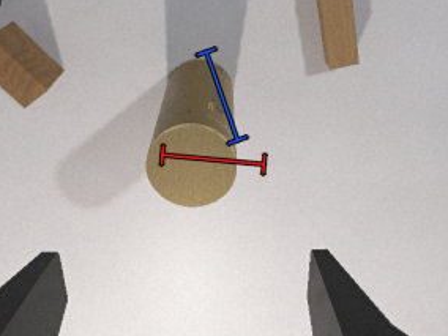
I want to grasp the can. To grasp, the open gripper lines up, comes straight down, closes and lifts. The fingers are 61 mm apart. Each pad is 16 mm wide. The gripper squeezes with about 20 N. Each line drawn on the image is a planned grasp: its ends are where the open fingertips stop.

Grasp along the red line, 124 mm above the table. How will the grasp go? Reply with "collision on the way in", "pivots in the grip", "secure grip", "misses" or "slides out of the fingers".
collision on the way in
